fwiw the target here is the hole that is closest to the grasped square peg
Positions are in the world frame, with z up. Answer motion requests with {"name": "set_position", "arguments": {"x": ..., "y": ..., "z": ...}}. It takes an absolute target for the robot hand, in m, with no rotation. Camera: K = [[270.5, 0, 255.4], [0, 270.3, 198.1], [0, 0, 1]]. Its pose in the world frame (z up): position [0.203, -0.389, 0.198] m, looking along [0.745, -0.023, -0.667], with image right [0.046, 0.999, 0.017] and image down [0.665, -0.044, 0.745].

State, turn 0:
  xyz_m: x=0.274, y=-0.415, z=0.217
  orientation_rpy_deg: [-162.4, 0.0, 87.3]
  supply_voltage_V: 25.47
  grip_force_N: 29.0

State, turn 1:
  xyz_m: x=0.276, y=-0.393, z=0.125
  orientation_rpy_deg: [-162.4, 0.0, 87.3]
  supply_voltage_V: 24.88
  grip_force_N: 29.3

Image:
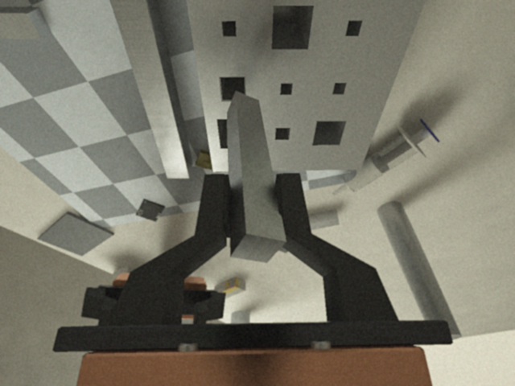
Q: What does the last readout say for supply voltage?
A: 24.88 V
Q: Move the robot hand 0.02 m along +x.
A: {"name": "set_position", "arguments": {"x": 0.296, "y": -0.393, "z": 0.125}}
